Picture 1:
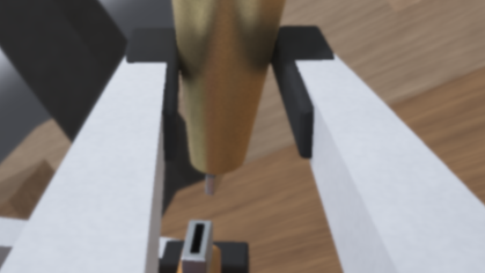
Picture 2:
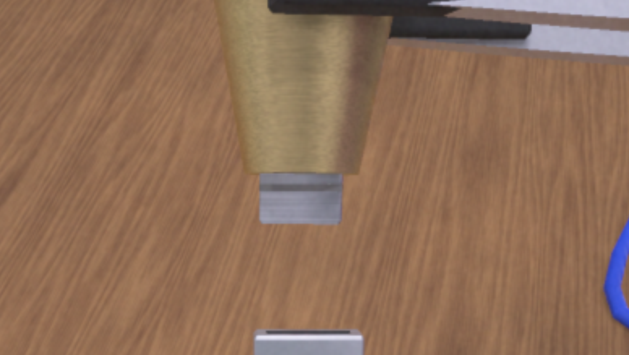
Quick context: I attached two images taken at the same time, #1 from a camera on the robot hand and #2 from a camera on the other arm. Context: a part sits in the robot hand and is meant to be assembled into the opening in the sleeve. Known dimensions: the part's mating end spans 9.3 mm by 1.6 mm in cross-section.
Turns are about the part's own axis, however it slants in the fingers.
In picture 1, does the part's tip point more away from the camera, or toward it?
Away
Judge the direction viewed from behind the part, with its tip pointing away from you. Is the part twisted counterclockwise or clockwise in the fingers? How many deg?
Clockwise, 18 deg
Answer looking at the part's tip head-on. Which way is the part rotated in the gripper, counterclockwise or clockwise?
Counterclockwise
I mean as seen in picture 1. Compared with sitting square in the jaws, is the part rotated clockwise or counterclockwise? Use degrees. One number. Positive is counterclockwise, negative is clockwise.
-18
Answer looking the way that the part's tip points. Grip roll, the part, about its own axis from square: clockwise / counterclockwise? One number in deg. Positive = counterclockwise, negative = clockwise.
-18
